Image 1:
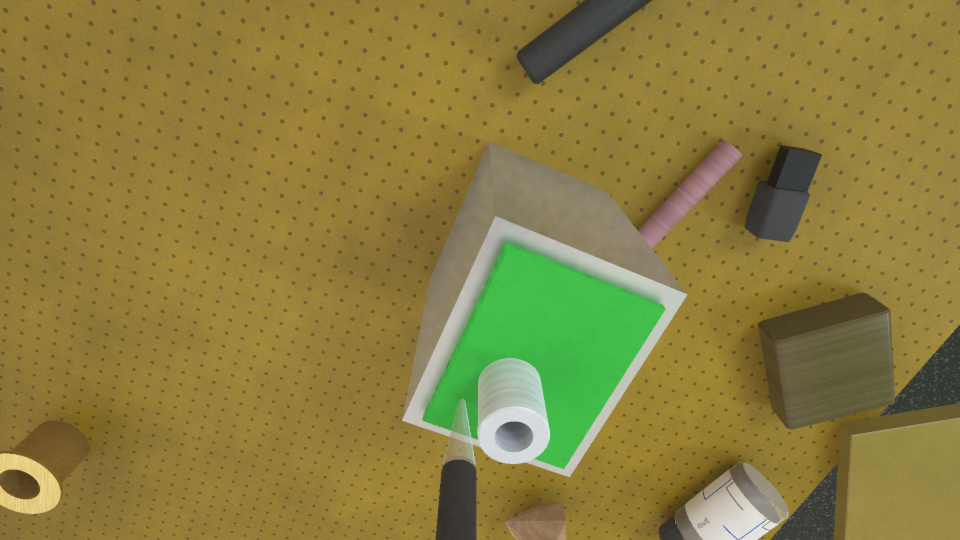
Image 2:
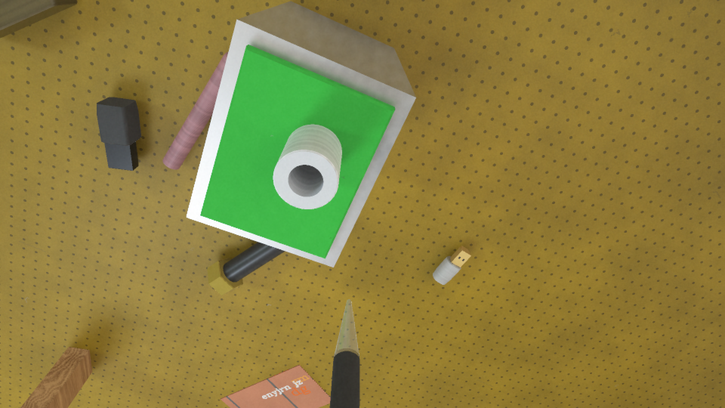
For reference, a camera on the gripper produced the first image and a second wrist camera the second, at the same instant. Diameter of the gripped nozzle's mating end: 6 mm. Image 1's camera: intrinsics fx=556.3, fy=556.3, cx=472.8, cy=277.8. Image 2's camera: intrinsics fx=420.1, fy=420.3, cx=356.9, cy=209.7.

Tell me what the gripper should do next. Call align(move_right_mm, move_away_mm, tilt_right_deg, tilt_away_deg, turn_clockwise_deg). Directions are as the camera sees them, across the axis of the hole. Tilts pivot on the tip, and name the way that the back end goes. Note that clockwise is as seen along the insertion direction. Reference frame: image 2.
align(-16.5, -24.4, 0, 0, 0)
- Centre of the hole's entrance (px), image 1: (513, 437)
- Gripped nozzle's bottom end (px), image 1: (462, 400)
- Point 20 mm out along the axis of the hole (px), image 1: (518, 495)
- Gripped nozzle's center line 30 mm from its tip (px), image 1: (457, 516)
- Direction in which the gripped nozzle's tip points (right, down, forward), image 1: [0.01, -0.41, 0.91]
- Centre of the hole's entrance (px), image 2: (305, 181)
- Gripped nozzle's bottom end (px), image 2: (349, 300)
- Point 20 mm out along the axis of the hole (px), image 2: (296, 215)
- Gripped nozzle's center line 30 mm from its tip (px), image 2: (345, 396)
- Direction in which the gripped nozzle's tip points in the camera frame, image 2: [0.01, -0.49, 0.87]
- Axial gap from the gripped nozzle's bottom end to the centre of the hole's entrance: 0.020 m
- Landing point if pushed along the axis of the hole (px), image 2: (350, 257)
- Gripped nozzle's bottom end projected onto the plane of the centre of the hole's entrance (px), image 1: (464, 349)
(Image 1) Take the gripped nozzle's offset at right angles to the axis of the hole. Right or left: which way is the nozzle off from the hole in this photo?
It's off to the left.
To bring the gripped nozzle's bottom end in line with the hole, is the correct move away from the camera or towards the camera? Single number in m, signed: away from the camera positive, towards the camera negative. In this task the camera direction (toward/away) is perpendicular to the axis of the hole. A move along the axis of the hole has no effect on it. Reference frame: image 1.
0.027
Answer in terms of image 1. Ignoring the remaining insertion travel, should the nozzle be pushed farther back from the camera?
Yes.
